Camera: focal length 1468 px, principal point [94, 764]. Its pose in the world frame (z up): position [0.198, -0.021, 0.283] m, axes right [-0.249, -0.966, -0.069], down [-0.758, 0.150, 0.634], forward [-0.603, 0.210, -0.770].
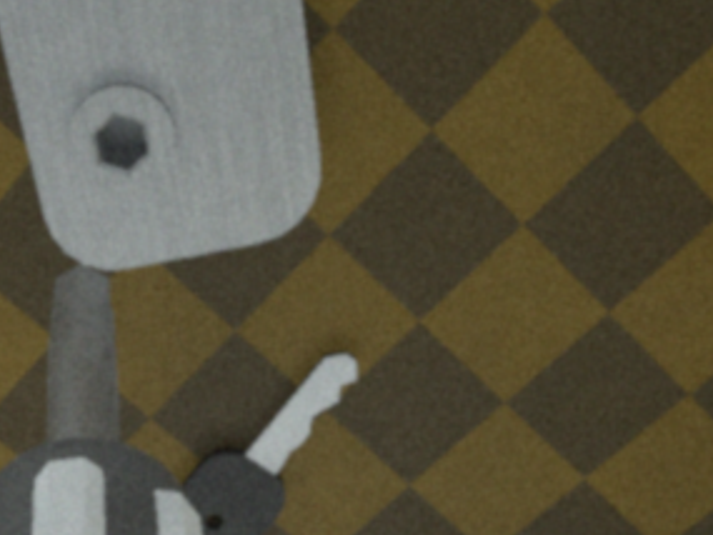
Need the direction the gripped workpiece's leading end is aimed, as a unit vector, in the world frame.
[0.01, 0.08, -1.00]

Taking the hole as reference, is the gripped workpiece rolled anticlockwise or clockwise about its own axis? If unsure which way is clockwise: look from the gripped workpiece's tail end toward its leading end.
clockwise

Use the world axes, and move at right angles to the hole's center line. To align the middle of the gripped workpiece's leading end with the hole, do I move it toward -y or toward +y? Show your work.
Move to the right ≈ 1.9 mm, along [-0.42, -0.91, 0.00]
Move further from the camera ≈ -3.4 mm, along [-0.91, 0.42, 0.00]
y: 1.9 × -0.91 + -3.4 × 0.42 = -3.2 mm
Answer: -y

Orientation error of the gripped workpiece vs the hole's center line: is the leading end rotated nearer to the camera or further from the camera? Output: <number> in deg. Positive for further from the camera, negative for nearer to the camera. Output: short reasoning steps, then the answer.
If it were straight, the gripped workpiece would be seen about 22° from end-on
It's seen about 21° from end-on
Its tail end leans 22 - 21 = 1° nearer to the camera, so its leading end points further from the camera
Answer: 1

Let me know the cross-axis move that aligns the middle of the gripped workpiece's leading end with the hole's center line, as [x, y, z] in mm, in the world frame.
[2.3, -3.2, 0.0]

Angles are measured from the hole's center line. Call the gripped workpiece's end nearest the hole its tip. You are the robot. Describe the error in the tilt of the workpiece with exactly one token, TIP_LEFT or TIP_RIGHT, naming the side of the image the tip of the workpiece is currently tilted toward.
TIP_LEFT

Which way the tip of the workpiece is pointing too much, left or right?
It points too much to the left.

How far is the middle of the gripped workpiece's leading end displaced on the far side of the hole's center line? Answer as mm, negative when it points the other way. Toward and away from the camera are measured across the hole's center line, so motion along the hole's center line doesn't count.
3.4

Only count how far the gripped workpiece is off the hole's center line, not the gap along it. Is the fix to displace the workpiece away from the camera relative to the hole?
No

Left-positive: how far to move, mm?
-1.9 mm

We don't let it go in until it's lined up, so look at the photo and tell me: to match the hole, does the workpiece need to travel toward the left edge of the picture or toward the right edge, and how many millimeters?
Toward the right edge, 1.9 mm

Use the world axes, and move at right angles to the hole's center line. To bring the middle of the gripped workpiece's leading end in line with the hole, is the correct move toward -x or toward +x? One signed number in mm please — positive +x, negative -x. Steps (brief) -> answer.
Move to the right ≈ 1.9 mm, along [-0.42, -0.91, 0.00]
Move further from the camera ≈ -3.4 mm, along [-0.91, 0.42, 0.00]
x: 1.9 × -0.42 + -3.4 × -0.91 = 2.3 mm
Answer: 2.3

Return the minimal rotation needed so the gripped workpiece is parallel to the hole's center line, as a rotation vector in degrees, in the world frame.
[-5, 1, 0]
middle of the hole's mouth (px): [121, 144]
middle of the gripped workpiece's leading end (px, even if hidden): [81, 292]
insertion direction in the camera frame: [0.07, -0.63, 0.77]
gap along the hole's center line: 58.6 mm
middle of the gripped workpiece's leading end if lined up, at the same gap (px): [99, 272]
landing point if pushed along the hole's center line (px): [107, 162]
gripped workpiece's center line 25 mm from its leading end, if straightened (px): [67, 367]
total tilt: 5°
